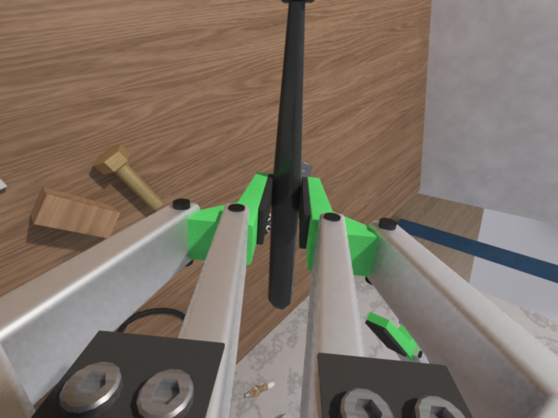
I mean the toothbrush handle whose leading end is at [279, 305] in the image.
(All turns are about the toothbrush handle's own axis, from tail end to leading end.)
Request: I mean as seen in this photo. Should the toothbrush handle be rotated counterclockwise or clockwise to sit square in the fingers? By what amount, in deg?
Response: 17° counterclockwise

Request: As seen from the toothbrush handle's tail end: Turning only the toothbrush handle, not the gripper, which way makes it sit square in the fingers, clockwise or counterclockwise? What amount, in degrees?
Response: 17° counterclockwise

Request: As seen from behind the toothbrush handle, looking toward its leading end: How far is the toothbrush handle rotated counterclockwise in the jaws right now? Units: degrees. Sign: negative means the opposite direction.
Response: -17
